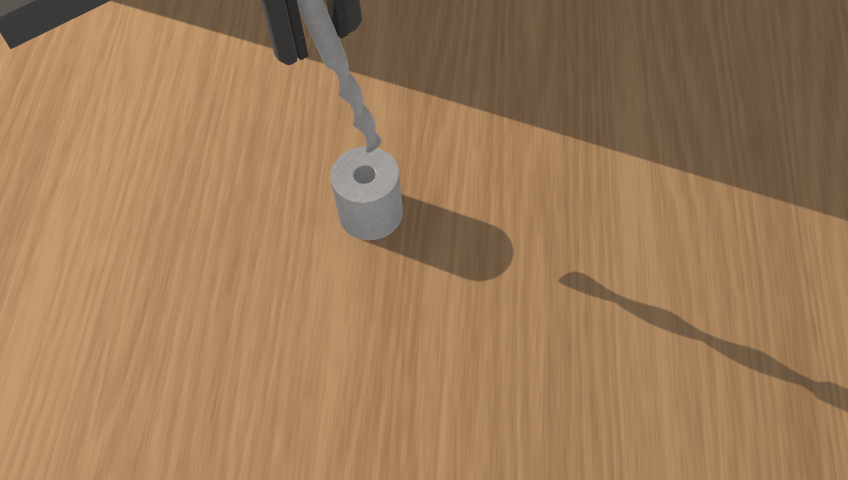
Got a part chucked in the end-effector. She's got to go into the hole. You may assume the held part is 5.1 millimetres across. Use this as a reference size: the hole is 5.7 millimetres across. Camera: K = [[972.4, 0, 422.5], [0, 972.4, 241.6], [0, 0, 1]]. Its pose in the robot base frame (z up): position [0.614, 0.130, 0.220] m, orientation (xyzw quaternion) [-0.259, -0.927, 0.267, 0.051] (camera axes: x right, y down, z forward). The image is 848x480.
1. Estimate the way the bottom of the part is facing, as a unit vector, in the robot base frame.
[-0.17, -0.02, -0.98]
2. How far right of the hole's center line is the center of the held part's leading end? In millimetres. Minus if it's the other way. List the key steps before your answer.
Bottom at (373,145), hole at (364,173)
Gap along the axis ≈ 11.5 mm
Pushed straight in, it lands at (377,172)
Its miss has a component of 13.3 px right
Scale that way ≈ 3.92 px/mm
Offset = 13.3 / 3.92 = 3.4 mm
Final answer: 3.4
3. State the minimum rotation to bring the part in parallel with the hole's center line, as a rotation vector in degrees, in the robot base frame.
[1, -10, 0]
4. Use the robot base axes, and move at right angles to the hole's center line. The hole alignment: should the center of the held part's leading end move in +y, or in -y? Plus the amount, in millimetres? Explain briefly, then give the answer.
Move right ≈ -3.4 mm, along [-0.93, 0.37, 0.00]
Move away from the camera ≈ 0.3 mm, along [-0.37, -0.93, 0.00]
y: -3.4 × 0.37 + 0.3 × -0.93 = -1.5 mm
Final answer: -y, 1.5 mm
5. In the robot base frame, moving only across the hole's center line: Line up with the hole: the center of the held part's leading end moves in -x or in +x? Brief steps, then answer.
Move right ≈ -3.4 mm, along [-0.93, 0.37, 0.00]
Move away from the camera ≈ 0.3 mm, along [-0.37, -0.93, 0.00]
x: -3.4 × -0.93 + 0.3 × -0.37 = 3.1 mm
Final answer: +x
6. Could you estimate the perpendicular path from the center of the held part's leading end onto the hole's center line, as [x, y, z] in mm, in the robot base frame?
[3.0, -1.5, 0.0]
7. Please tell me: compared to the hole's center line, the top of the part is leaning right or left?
left
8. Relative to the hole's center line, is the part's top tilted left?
yes
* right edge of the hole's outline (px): (375,172)
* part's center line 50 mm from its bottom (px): (316,17)
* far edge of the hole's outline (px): (363,165)
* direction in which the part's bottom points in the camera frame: [0.18, 0.42, 0.89]
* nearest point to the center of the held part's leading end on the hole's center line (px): (359,146)
